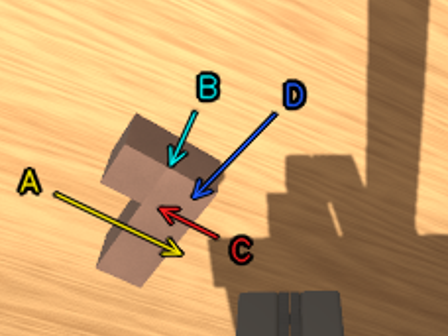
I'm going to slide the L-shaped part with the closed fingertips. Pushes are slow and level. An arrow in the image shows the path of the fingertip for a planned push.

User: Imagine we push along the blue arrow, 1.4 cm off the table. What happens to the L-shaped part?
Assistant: It slides, and turns clockwise by about 10° (seen from above).
